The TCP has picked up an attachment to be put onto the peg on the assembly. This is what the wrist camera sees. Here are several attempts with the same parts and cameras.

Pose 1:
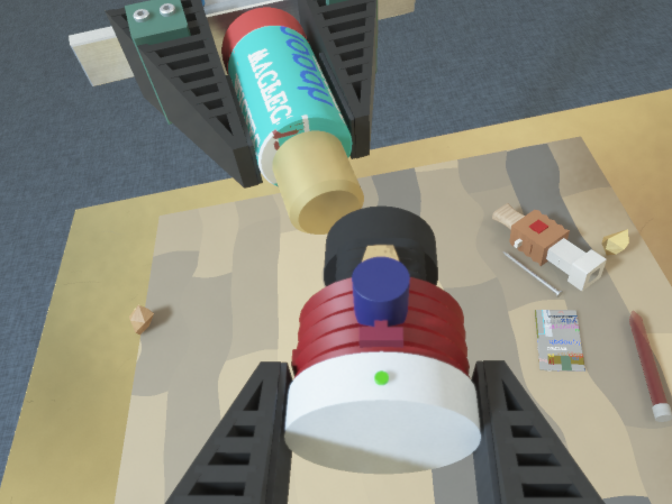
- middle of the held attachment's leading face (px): (380, 245)
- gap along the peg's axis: 16 mm

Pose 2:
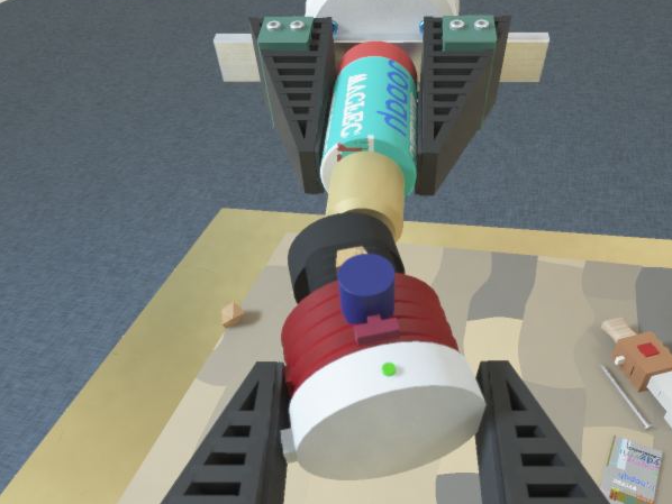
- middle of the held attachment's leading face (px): (341, 254)
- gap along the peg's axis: 8 mm

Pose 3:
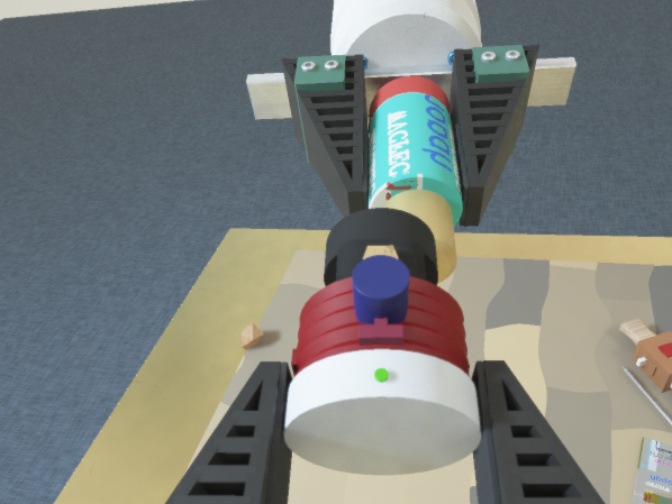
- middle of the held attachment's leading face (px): (380, 247)
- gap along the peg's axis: 1 mm

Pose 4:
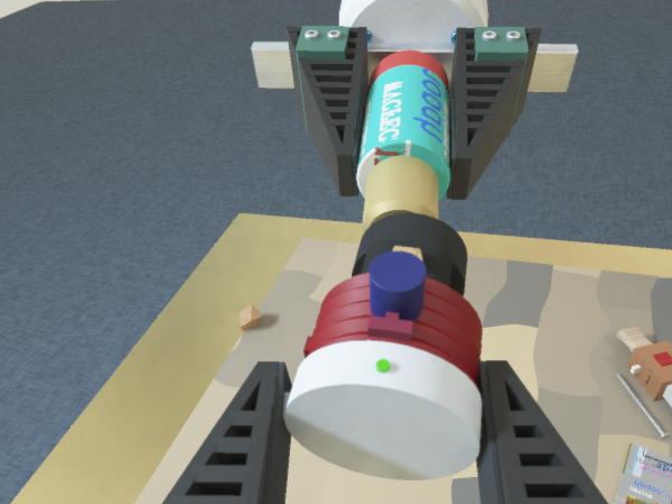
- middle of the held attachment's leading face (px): (412, 254)
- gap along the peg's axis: 11 mm

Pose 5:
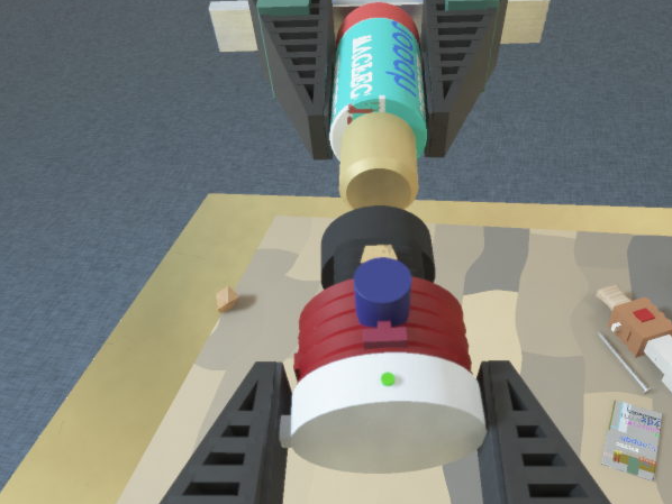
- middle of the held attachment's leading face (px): (375, 244)
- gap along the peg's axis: 15 mm

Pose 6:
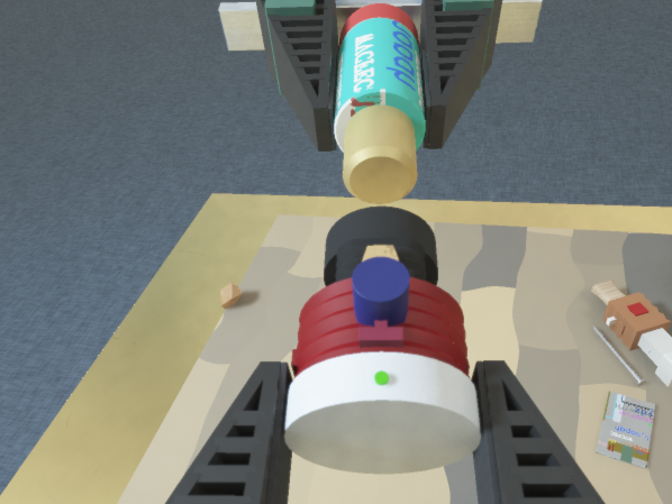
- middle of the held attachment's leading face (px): (380, 245)
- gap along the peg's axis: 25 mm

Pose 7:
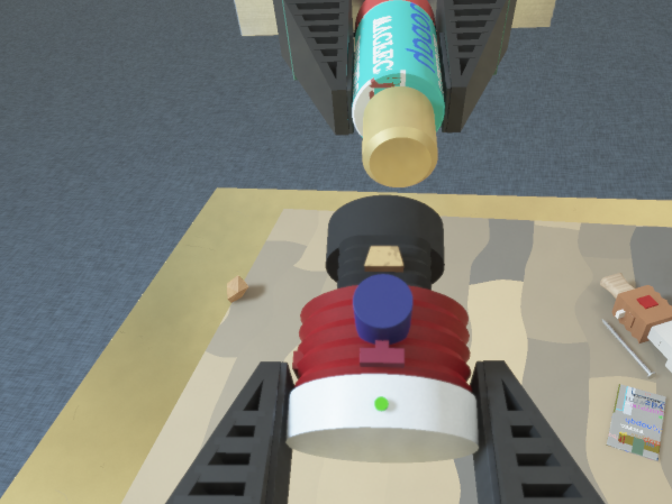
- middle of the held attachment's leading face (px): (385, 229)
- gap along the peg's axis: 29 mm

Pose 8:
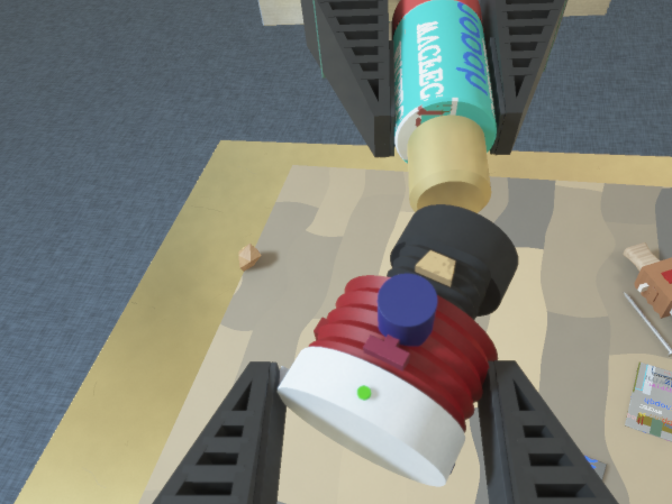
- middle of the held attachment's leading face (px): (462, 245)
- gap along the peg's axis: 15 mm
